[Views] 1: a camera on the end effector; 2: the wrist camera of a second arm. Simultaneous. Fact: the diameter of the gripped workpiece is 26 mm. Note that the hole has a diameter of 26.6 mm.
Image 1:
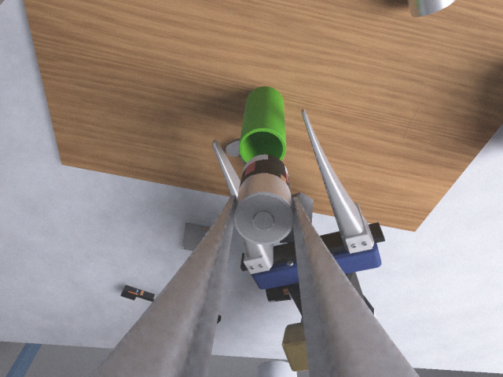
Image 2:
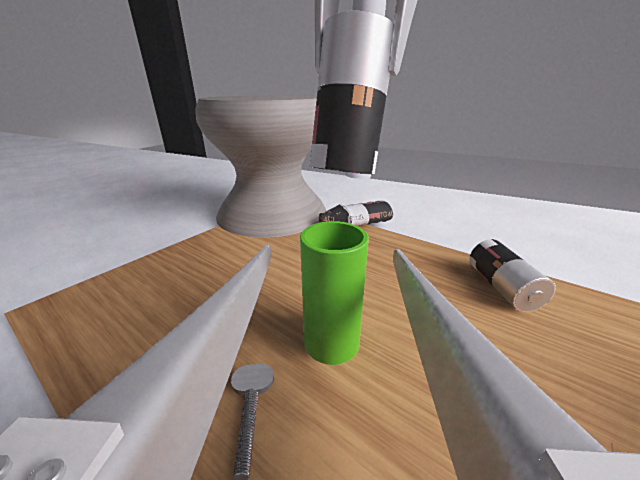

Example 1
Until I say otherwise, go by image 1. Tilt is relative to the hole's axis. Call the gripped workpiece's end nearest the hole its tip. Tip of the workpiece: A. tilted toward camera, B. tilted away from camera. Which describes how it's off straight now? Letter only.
B
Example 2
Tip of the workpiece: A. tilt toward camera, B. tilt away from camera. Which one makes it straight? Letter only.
A
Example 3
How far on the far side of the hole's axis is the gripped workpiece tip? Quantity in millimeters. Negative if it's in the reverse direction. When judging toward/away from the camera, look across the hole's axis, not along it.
-0.8
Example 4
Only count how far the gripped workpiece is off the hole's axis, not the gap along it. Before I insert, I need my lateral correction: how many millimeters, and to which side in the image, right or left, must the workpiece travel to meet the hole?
2.3 mm, left
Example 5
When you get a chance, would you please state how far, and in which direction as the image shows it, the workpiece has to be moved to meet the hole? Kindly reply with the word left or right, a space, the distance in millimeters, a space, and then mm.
left 2.3 mm
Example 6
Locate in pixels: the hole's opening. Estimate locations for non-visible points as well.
(262, 149)
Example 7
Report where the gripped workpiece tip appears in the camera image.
(264, 175)
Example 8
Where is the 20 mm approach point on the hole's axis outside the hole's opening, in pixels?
(261, 167)
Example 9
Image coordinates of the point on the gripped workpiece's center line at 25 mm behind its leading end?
(264, 194)
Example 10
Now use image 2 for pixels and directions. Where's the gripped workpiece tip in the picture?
(341, 171)
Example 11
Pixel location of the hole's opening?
(334, 235)
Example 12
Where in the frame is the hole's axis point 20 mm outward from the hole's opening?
(335, 192)
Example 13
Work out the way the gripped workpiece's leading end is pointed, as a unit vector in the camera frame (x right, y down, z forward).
[-0.11, 0.96, 0.25]
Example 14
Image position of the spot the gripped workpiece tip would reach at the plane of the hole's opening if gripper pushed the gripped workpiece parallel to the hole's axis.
(339, 235)
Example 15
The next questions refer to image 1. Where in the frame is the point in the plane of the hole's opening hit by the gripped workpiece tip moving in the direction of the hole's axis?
(266, 148)
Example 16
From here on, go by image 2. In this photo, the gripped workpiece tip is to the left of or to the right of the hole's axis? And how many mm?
Right, 2.5 mm
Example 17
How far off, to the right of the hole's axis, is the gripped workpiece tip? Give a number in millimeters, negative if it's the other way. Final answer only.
+2.5
